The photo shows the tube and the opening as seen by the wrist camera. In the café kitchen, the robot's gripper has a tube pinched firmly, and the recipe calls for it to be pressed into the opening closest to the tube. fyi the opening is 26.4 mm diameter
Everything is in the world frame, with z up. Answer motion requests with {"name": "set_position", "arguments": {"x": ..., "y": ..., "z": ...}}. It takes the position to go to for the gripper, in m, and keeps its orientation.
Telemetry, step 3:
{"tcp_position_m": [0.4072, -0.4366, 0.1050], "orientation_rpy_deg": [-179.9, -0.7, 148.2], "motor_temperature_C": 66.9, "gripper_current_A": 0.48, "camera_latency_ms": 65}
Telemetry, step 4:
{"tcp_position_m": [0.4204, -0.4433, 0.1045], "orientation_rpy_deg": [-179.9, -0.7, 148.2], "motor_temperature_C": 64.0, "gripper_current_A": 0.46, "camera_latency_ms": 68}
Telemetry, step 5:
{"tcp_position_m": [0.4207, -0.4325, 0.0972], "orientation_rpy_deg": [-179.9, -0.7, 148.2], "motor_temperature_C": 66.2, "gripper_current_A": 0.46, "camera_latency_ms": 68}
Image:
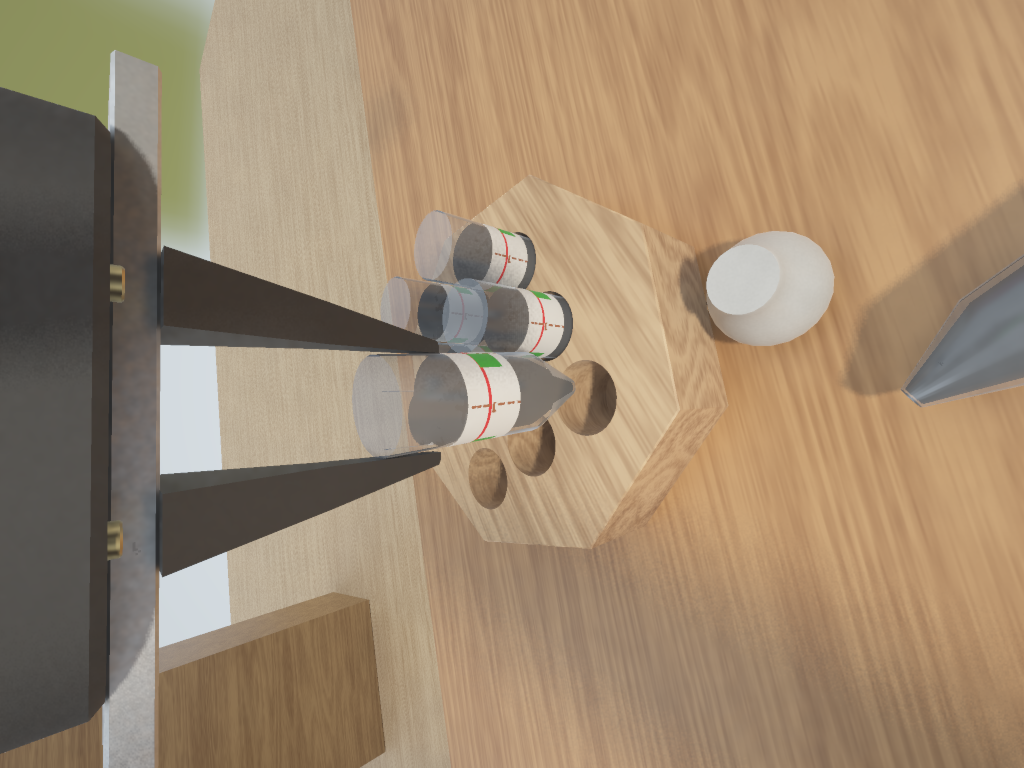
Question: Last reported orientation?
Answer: [-179.9, -0.7, 148.2]
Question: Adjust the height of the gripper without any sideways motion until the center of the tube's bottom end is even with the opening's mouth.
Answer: {"name": "set_position", "arguments": {"x": 0.4207, "y": -0.4325, "z": 0.0892}}
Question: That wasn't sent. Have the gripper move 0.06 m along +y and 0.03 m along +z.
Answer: {"name": "set_position", "arguments": {"x": 0.4207, "y": -0.3725, "z": 0.1272}}
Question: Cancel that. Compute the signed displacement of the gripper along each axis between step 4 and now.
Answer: [0.0003, 0.0108, -0.0073]
